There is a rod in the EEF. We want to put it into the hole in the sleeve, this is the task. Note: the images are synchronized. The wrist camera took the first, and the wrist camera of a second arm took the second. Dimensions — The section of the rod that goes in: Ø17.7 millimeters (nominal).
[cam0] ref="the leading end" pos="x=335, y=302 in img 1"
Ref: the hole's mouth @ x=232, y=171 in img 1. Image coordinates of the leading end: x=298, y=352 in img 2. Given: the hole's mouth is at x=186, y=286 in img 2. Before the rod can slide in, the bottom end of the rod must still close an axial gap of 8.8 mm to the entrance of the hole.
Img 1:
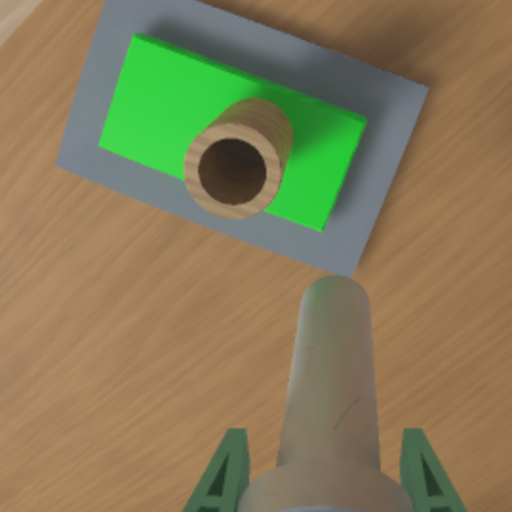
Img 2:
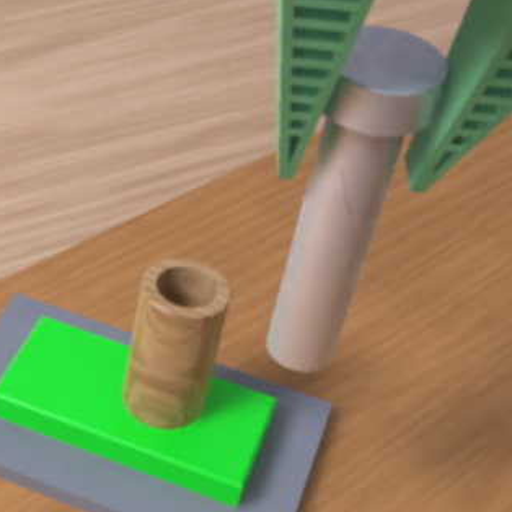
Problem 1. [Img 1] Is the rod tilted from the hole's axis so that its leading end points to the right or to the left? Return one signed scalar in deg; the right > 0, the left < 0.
1

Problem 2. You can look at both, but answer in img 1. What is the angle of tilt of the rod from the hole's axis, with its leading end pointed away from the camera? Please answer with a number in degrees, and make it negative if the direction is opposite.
-1

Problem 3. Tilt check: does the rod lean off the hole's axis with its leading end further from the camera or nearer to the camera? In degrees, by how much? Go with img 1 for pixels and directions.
nearer, 1°

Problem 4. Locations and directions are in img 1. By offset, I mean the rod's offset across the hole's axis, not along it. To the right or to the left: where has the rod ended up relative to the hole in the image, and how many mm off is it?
To the right, 33.4 mm

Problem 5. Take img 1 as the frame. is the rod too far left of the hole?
no

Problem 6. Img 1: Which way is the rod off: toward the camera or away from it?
Away from the camera, 26.3 mm.

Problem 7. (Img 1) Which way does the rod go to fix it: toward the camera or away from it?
Toward the camera, 26.3 mm.
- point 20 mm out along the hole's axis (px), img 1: x=219, y=192
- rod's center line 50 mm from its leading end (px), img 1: x=330, y=414
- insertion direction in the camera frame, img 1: [0.01, -0.13, 0.99]
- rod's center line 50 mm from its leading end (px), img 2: x=341, y=207
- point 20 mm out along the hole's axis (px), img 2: x=198, y=233
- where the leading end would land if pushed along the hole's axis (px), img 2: x=290, y=375
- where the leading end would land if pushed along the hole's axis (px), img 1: x=335, y=289

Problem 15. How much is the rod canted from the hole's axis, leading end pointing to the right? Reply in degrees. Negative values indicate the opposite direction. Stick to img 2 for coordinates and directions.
1

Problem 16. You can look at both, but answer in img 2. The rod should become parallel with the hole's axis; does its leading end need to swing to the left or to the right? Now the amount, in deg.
left, 1°
